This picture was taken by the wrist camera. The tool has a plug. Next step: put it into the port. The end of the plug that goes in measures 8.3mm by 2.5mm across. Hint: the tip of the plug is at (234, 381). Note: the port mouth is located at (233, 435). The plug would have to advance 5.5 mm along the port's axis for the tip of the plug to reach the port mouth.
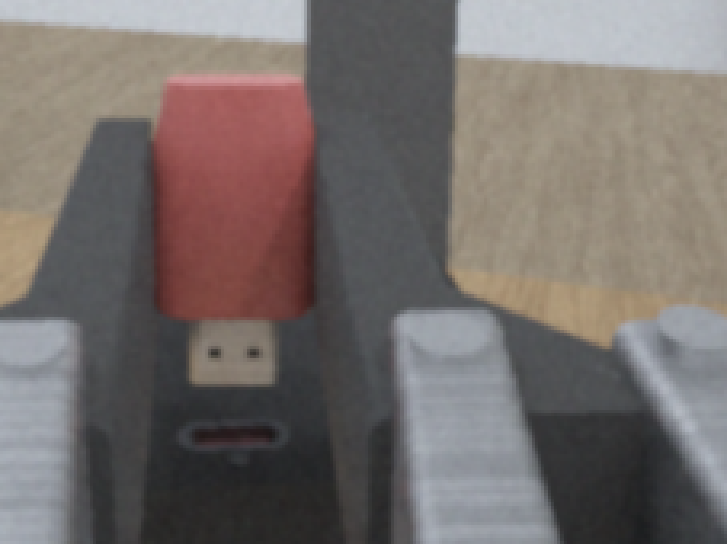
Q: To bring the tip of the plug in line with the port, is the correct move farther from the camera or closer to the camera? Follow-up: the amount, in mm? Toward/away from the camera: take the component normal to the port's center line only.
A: 0.0 mm

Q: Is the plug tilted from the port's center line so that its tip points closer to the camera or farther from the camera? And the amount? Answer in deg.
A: closer, 5°

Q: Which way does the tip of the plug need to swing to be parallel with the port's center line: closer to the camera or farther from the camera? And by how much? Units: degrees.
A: farther, 5°

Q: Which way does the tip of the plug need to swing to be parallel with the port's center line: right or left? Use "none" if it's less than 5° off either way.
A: none

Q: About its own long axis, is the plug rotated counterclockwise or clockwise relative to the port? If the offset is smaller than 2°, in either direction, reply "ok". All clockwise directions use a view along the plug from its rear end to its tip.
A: clockwise

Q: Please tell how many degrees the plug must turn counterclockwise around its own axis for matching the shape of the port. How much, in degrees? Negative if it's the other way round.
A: 5
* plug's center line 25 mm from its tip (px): (234, 118)
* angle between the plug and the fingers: 102°
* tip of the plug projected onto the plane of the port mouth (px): (233, 435)
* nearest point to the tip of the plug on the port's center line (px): (234, 381)
